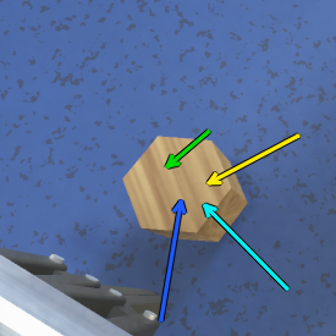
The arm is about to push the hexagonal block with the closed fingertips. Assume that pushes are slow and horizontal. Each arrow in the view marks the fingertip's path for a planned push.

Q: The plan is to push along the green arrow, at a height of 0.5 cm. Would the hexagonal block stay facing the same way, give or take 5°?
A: No
